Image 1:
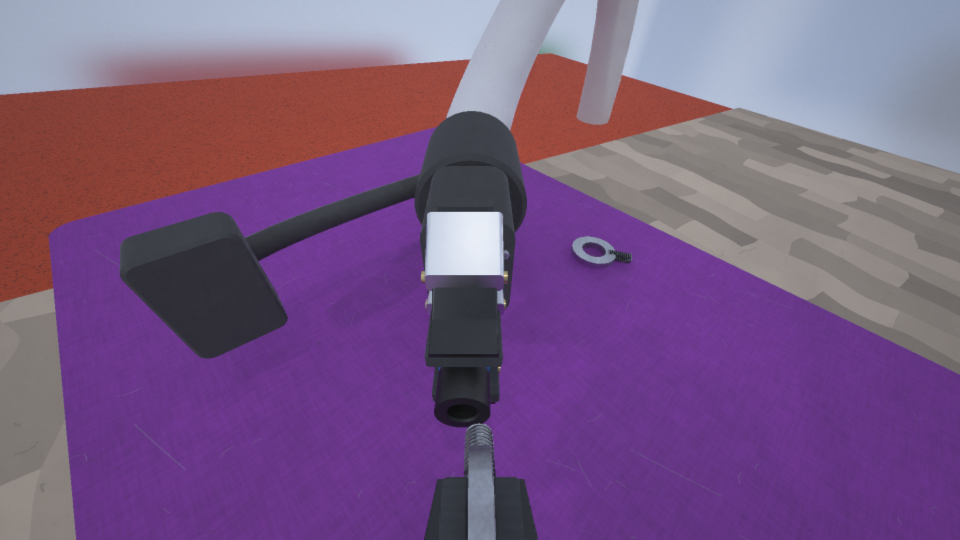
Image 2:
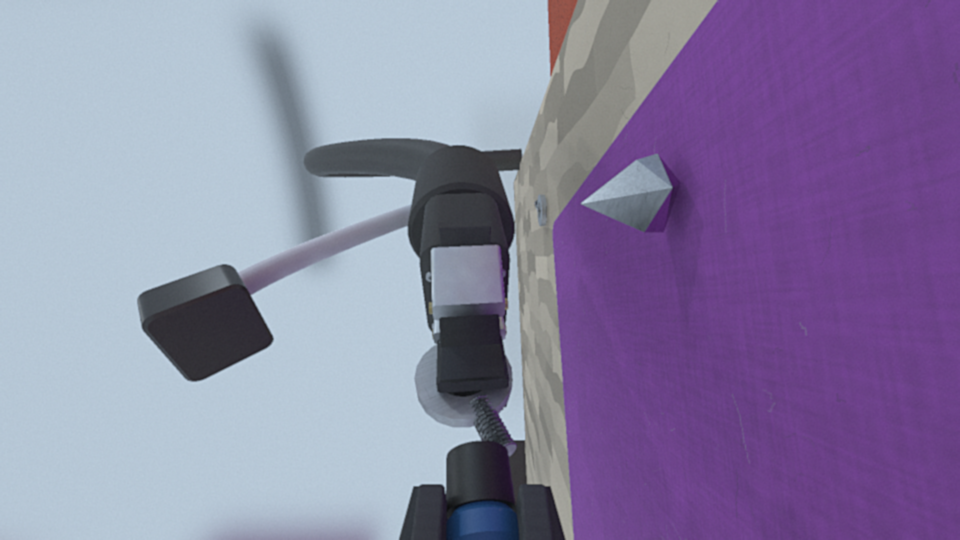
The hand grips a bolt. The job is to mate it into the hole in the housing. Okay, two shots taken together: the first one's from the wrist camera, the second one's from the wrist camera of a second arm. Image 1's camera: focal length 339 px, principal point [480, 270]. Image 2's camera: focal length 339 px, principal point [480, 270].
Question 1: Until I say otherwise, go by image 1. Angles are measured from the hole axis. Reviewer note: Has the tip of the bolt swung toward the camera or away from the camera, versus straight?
The tip has swung 21.6° away from the camera.
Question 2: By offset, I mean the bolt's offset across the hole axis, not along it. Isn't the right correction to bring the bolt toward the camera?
Yes
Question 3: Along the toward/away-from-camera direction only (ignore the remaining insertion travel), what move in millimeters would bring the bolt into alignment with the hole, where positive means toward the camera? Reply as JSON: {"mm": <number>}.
{"mm": 9.0}
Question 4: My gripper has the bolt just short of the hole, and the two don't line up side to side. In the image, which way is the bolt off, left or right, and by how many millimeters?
Right, 5.9 mm
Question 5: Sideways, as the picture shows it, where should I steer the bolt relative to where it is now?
Further left
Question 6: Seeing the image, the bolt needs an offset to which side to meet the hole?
The left
